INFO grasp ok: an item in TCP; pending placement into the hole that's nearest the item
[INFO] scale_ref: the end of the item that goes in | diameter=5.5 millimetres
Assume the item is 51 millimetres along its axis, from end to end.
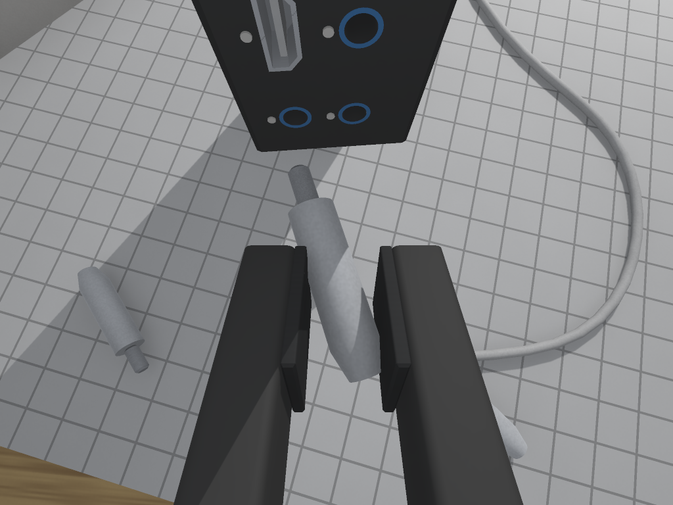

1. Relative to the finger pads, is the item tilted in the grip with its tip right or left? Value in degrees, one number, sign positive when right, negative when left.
-18.1
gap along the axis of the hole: 11.7 mm
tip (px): (297, 169)
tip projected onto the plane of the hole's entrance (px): (295, 127)
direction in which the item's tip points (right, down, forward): [-0.31, -0.93, 0.22]
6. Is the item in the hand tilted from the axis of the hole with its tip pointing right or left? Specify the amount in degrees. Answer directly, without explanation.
13.8° left
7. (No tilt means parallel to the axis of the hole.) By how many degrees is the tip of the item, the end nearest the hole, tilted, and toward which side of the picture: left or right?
13.8° to the left
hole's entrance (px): (295, 117)
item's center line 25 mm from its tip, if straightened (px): (302, 268)
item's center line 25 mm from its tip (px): (328, 263)
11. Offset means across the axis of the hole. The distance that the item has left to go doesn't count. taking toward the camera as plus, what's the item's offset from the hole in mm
-3.8 mm
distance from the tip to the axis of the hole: 3.8 mm
